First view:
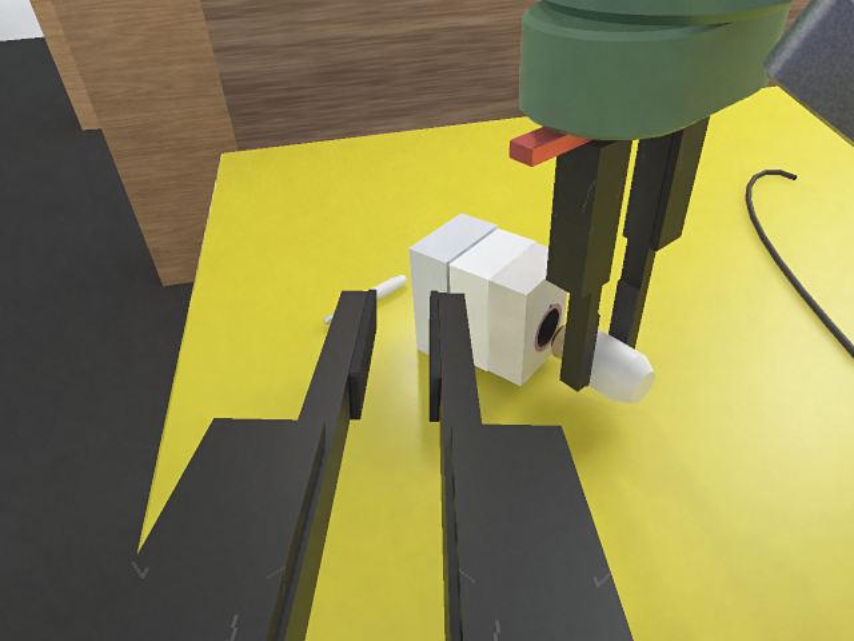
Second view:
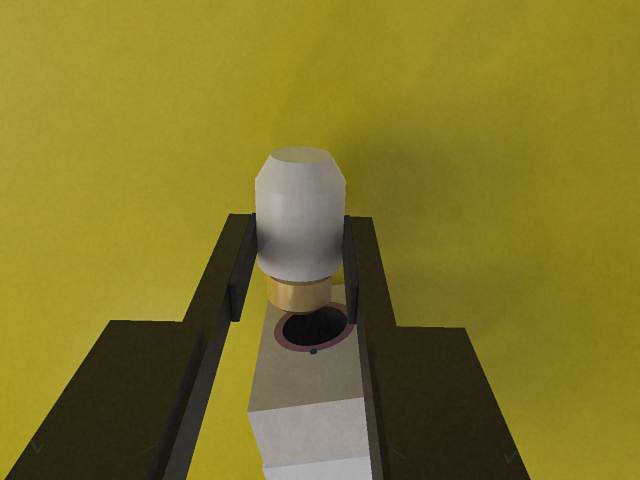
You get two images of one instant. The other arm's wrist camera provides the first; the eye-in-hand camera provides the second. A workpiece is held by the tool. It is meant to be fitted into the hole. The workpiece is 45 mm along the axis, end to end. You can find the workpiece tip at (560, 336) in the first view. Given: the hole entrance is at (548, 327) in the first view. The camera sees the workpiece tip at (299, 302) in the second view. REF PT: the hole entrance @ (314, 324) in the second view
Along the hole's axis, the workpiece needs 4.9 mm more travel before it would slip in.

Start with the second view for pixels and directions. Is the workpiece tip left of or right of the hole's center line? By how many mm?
2.8 mm left
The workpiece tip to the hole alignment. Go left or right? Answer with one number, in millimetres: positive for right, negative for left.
2.8
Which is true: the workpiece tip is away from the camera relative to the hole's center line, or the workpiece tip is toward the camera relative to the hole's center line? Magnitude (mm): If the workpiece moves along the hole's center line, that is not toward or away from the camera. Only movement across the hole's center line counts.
6.0 mm away
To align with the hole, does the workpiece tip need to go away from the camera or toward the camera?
Toward
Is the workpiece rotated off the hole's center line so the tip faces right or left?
Left
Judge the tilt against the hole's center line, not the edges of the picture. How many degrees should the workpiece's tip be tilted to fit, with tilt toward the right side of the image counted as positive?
12°
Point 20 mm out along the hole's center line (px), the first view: (588, 344)
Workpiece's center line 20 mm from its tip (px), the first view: (595, 358)
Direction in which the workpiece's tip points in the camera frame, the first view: [-0.63, -0.46, 0.63]
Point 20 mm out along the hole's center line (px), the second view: (301, 265)
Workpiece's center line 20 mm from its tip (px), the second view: (300, 241)
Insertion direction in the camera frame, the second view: [0.18, 0.89, 0.43]
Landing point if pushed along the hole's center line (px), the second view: (302, 316)
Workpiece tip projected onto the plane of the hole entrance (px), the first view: (551, 332)
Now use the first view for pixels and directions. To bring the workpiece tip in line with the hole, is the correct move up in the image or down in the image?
Up
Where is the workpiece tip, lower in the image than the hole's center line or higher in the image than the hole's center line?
Lower
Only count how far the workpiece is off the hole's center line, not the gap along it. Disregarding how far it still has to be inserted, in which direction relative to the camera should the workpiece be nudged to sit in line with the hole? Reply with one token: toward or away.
toward
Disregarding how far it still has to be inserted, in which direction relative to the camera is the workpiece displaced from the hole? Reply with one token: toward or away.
away
